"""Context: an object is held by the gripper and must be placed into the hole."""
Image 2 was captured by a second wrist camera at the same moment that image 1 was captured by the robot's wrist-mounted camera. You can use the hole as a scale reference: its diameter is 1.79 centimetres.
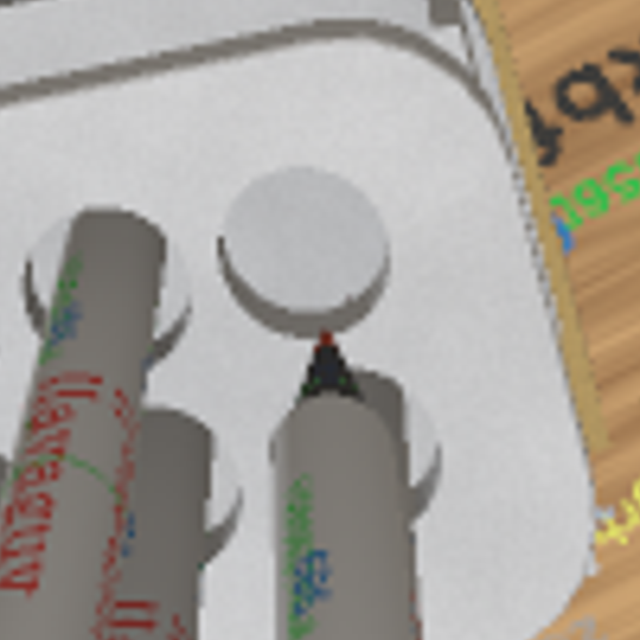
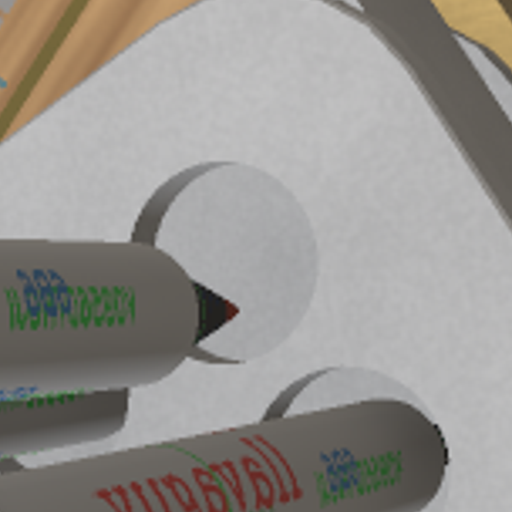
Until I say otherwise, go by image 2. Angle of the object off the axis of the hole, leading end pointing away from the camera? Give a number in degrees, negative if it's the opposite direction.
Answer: 1
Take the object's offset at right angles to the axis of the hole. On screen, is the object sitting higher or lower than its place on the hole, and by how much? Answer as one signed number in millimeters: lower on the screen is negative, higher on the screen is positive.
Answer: -4.2 mm
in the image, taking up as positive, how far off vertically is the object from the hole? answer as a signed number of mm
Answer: -4.2 mm
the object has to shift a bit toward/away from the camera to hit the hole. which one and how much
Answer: away, 3.4 mm
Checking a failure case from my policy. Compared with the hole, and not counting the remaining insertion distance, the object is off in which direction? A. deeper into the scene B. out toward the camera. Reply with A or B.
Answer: B
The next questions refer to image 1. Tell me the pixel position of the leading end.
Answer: [326, 334]
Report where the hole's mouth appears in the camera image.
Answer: [304, 253]
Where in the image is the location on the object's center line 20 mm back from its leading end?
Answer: [332, 441]
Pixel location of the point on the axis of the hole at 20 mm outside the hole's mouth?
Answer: [302, 350]
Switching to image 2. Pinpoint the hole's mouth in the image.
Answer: [221, 262]
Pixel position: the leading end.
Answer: [232, 310]
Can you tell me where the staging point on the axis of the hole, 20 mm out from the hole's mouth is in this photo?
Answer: [128, 266]
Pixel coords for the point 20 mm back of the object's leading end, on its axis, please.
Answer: [142, 314]
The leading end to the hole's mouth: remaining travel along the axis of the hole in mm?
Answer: 6.8 mm
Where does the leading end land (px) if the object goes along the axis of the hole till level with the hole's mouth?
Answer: [260, 308]
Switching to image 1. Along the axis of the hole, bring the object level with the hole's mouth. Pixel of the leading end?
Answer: [325, 301]
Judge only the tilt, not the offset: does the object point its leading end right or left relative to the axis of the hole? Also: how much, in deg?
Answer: left, 2°
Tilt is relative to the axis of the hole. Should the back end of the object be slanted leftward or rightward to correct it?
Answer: It should be slanted leftward.
